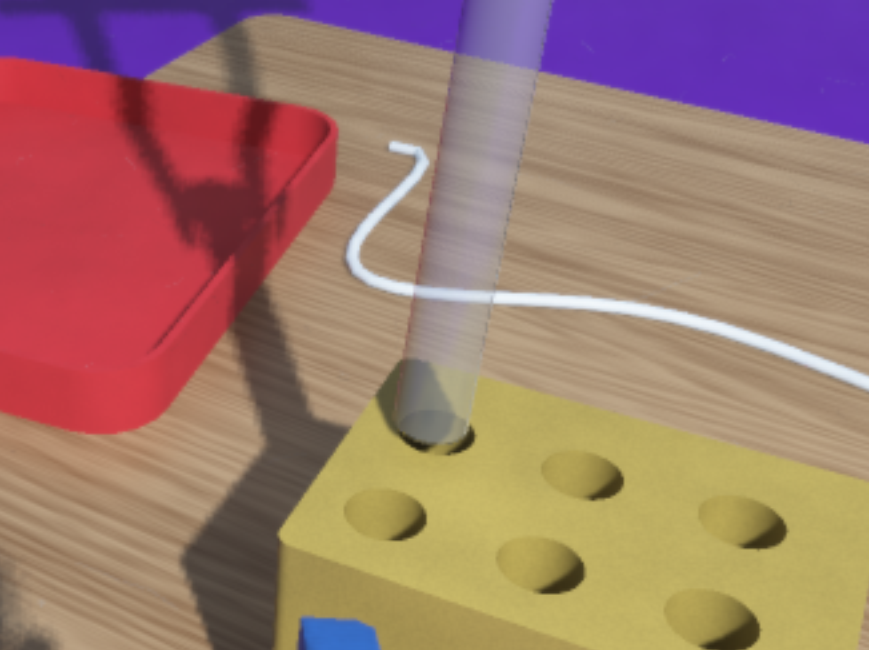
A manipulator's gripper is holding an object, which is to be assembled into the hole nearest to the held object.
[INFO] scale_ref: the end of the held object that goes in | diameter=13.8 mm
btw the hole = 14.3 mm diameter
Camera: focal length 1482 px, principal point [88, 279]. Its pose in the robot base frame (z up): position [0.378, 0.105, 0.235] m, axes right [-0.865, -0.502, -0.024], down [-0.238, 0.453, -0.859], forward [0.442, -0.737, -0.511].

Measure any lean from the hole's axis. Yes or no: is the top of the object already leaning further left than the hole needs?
no
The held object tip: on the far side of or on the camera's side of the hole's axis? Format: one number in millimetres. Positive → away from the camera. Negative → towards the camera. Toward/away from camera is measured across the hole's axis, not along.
-1
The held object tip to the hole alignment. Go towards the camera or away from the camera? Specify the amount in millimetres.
1 mm away
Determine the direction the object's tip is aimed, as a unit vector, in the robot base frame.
[0.04, 0.08, -1.00]
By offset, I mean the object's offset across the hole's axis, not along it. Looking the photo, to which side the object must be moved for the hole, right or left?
Right
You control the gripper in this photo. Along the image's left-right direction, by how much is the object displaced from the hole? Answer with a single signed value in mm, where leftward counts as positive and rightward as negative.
+1 mm
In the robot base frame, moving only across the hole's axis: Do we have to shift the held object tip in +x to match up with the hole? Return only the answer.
No
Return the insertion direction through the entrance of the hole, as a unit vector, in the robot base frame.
[0.00, 0.00, -1.00]
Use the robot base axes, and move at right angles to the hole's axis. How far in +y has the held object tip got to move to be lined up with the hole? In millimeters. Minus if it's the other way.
-1
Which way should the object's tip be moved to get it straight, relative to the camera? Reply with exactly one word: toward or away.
away
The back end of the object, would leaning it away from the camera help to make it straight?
No
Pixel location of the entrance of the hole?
[436, 432]
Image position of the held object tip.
[429, 426]
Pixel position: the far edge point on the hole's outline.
[438, 410]
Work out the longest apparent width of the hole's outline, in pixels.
78
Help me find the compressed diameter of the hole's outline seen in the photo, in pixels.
44
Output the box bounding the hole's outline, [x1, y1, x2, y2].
[397, 409, 475, 455]
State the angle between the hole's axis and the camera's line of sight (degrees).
54
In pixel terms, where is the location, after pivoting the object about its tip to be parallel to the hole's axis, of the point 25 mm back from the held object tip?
[442, 313]
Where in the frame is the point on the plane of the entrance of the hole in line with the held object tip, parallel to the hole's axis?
[428, 434]
